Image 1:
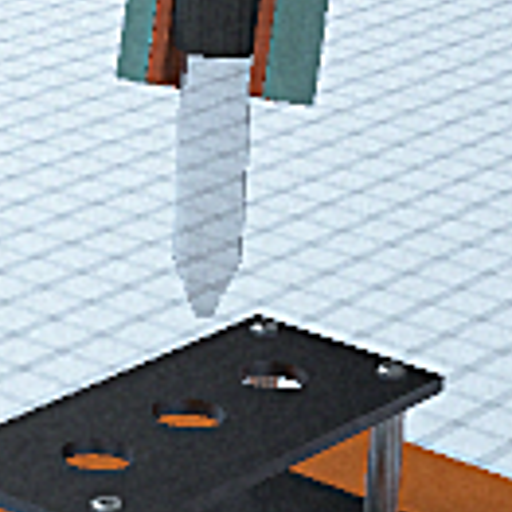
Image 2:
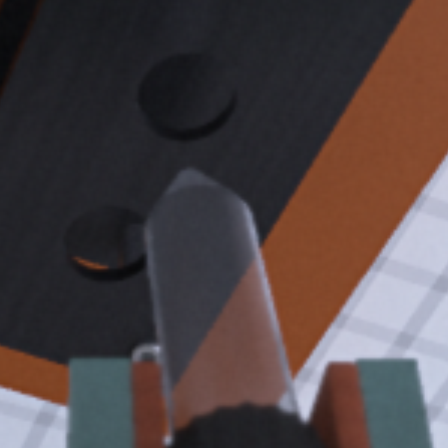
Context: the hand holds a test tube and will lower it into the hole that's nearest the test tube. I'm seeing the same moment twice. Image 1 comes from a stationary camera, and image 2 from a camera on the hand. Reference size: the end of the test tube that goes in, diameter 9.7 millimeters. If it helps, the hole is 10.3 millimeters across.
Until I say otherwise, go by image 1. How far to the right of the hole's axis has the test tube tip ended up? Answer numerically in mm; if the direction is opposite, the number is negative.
1.2
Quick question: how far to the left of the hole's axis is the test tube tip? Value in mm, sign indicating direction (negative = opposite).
-1.2
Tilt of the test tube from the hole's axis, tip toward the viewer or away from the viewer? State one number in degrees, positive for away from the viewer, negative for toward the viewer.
0
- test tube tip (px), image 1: (203, 315)
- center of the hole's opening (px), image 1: (188, 412)
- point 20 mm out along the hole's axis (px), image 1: (196, 279)
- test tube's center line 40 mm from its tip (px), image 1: (218, 40)
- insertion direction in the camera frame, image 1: [-0.03, 0.96, 0.28]
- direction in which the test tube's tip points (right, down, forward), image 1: [-0.03, 0.96, 0.29]
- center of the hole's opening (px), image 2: (187, 98)
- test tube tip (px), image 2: (189, 179)
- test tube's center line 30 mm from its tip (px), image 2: (226, 383)
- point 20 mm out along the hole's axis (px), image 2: (207, 203)
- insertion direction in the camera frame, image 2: [0.00, -0.60, 0.80]
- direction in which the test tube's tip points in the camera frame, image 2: [0.00, -0.60, 0.80]
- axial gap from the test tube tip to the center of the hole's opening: 14.6 mm
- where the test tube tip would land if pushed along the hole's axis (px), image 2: (176, 105)
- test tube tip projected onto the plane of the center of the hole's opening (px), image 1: (197, 411)
